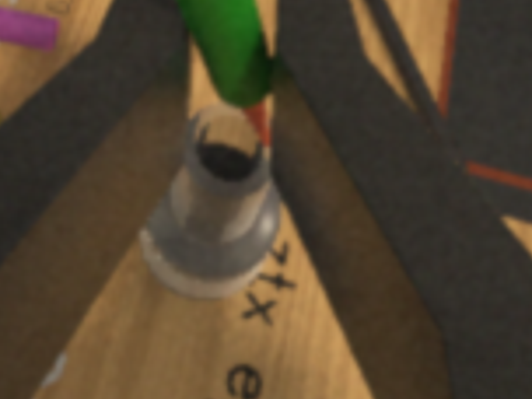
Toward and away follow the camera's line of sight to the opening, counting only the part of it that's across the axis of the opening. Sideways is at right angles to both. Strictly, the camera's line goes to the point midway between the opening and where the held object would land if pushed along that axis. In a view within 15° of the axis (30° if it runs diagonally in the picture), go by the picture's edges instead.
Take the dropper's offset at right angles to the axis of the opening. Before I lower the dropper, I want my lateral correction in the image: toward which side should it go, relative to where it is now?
The left.
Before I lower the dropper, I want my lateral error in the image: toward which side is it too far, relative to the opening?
The right.
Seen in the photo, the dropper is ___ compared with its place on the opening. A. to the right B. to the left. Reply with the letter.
A
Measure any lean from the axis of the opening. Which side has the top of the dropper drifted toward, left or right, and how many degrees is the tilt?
Left, 15°
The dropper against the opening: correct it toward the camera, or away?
toward the camera
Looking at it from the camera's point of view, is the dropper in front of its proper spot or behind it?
behind
